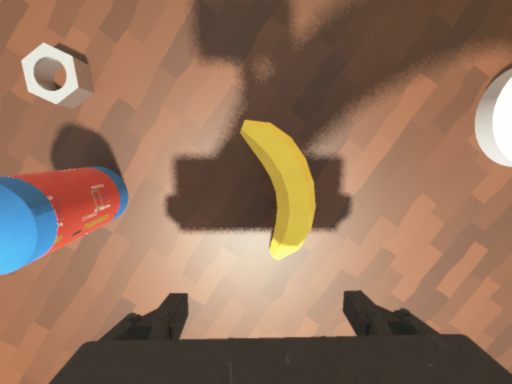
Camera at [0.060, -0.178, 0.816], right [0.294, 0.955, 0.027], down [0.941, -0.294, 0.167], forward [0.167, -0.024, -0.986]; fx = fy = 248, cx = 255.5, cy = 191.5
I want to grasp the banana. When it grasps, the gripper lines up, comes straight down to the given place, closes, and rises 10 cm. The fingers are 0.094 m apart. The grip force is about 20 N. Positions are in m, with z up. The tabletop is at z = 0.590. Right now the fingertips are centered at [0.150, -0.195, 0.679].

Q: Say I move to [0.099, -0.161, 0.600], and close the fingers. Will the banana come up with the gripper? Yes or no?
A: Yes

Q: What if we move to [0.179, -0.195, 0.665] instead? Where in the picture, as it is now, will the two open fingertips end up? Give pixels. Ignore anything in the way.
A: [207, 326] and [344, 323]

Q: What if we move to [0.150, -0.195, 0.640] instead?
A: [200, 271] and [323, 270]

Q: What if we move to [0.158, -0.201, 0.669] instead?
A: [187, 306] and [331, 304]
